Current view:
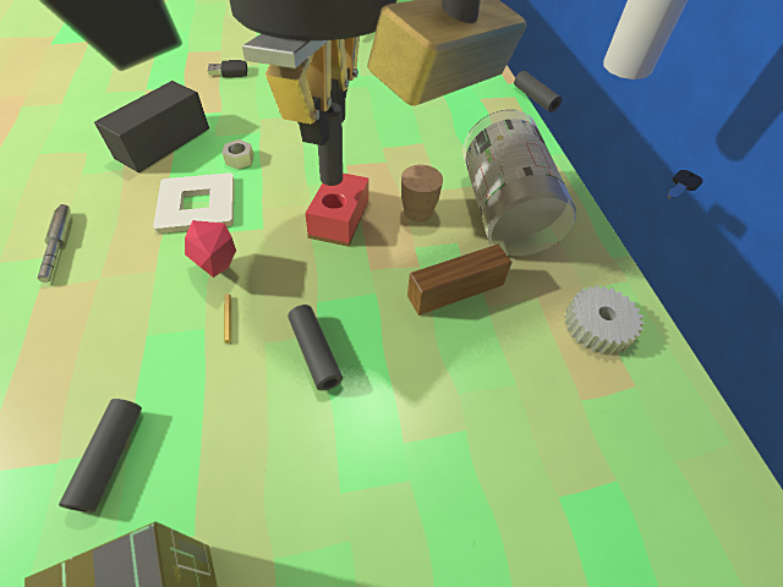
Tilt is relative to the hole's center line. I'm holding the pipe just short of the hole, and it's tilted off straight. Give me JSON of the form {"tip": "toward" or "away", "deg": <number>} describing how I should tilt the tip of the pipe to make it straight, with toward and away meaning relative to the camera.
{"tip": "toward", "deg": 5.1}

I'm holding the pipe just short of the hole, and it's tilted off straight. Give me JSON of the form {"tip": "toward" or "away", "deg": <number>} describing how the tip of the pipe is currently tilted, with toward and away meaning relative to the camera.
{"tip": "away", "deg": 5.1}

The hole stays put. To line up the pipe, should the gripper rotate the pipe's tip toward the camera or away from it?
Rotate the tip 5.1° toward the camera.

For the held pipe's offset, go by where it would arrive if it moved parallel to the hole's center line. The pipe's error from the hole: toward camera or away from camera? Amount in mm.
Away from camera, 4.3 mm.

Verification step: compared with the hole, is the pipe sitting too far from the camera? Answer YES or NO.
YES
